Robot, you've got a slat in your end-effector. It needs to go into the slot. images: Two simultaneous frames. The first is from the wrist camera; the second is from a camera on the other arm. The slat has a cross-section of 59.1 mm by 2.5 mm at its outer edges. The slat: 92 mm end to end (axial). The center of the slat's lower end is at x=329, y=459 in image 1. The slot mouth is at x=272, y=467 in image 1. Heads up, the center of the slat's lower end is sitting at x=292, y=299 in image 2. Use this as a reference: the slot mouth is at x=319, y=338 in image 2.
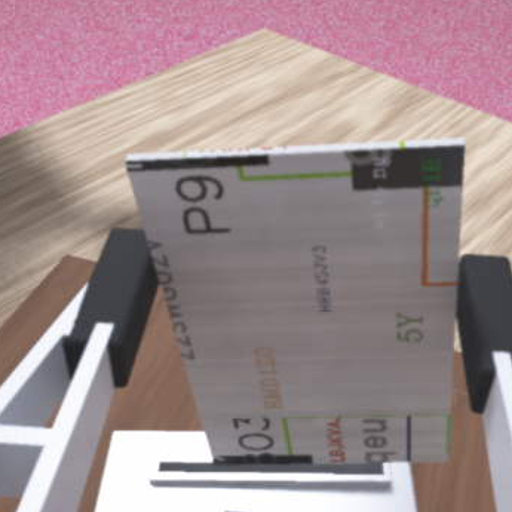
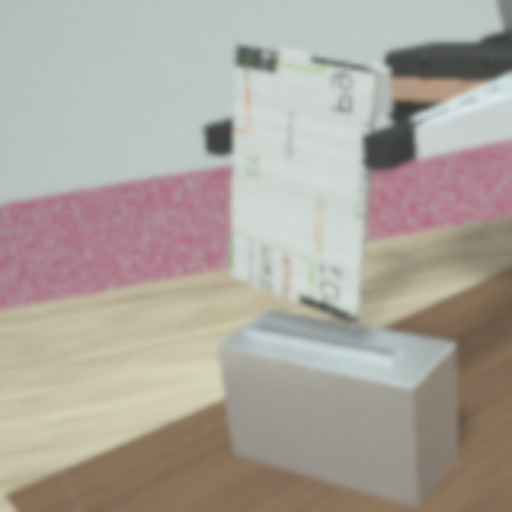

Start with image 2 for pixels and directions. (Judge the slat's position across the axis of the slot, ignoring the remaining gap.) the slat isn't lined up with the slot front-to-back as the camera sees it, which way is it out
back, away from the camera
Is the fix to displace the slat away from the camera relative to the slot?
No
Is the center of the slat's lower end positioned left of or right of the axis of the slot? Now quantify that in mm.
Left, 9 mm
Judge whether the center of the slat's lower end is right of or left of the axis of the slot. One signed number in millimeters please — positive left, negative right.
9
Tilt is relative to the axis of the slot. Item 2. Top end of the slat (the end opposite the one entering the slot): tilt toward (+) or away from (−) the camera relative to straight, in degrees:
4°
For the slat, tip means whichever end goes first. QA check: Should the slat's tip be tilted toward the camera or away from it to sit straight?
The tip should be tilted 4° toward the camera.
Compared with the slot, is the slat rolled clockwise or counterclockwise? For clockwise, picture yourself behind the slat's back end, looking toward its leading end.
Clockwise
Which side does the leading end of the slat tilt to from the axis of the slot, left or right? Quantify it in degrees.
Left, 7°
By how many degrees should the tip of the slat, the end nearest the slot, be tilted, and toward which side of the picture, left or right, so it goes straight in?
7° to the right
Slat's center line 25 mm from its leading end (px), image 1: x=321, y=396
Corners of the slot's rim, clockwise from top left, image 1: x=159, y=460, x=383, y=463, x=384, y=475, x=157, y=472
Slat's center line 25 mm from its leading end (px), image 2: x=294, y=237
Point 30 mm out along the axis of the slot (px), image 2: x=312, y=262
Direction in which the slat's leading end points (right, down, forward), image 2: [-0.08, 0.91, 0.40]
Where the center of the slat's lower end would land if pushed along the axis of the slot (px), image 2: x=295, y=326
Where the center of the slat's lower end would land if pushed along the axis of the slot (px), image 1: x=326, y=486
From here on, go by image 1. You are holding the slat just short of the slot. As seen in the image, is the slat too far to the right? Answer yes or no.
Yes
